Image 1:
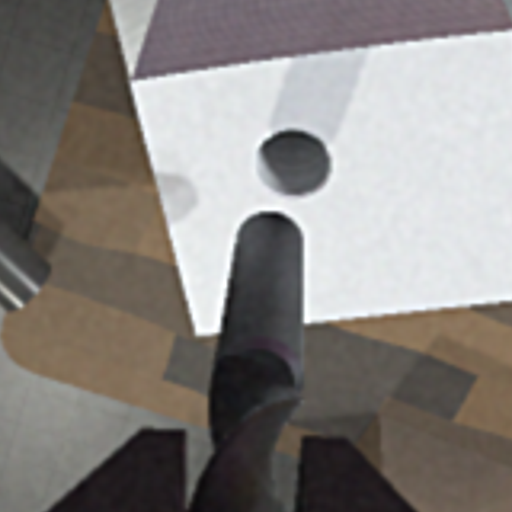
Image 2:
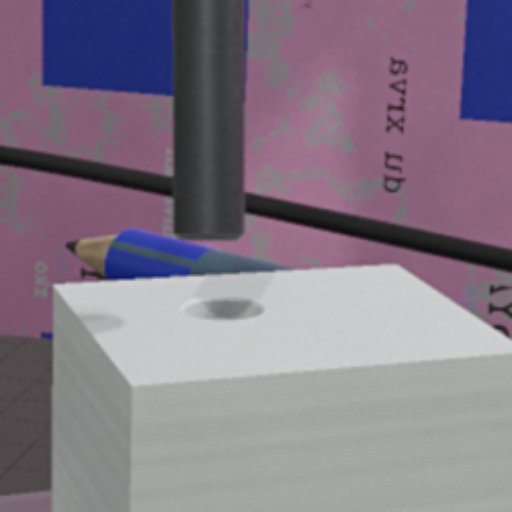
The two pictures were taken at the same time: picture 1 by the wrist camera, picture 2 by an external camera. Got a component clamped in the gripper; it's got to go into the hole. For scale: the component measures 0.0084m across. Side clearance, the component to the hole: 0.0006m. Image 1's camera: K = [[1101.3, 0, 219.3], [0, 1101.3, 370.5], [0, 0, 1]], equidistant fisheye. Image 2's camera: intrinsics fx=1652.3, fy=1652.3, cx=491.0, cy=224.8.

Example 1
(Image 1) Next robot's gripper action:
Swing the component's rear end 14° to the far side, pivoting on its leading end. Move the component 2 mm right and 5 mm to the near side. Then push it straight in.
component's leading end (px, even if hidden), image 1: (269,241)
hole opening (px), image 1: (292,164)
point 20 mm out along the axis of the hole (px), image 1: (289,253)
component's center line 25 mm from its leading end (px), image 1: (262,324)
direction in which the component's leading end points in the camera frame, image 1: [0.07, -0.44, 0.89]
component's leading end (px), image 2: (209,240)
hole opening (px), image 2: (222,308)
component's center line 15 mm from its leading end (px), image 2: (208,113)
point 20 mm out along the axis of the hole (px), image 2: (227,148)
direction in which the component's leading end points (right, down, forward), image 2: [0.00, 1.00, 0.00]
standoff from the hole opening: 10 mm
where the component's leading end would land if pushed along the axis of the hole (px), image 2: (207,320)
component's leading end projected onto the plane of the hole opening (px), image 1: (272,199)
